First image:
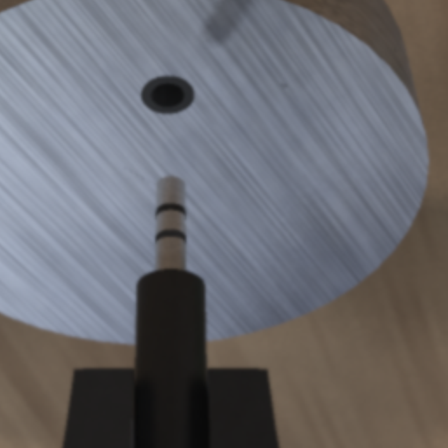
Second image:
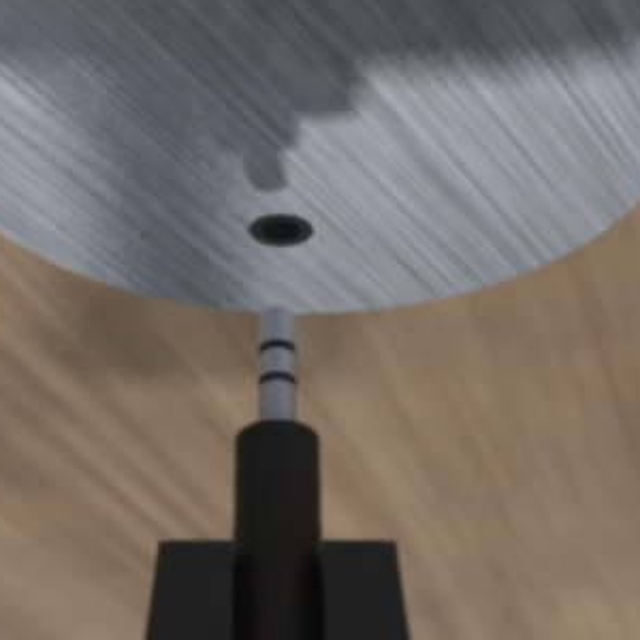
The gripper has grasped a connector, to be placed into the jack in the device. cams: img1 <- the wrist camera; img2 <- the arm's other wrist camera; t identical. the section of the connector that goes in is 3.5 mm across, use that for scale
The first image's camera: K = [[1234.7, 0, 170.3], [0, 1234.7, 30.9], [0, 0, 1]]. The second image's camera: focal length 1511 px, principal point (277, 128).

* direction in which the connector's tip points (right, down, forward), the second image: [0.00, -0.75, 0.66]
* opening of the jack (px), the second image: (281, 230)
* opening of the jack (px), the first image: (167, 95)
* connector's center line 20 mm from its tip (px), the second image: (277, 501)
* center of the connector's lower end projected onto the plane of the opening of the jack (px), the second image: (278, 213)
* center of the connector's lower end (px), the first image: (170, 181)
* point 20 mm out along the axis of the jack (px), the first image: (169, 221)
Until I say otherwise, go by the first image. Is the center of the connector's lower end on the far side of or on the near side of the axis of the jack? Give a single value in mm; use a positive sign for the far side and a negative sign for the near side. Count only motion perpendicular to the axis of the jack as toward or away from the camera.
3.3
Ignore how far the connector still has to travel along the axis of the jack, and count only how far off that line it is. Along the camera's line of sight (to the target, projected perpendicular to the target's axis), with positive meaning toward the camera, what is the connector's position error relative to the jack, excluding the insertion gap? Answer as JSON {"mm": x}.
{"mm": -3.3}
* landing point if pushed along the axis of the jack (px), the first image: (169, 114)
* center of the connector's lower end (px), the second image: (277, 312)
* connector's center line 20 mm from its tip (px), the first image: (170, 336)
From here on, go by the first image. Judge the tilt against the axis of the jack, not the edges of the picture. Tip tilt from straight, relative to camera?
7° toward the camera.
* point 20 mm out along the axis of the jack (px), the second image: (278, 412)
